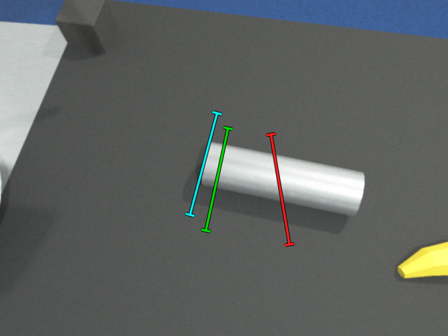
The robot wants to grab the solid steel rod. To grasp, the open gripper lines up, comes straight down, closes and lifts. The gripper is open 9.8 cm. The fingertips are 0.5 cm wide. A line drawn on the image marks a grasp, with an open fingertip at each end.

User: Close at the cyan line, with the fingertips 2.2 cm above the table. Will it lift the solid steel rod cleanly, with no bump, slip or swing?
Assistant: No.
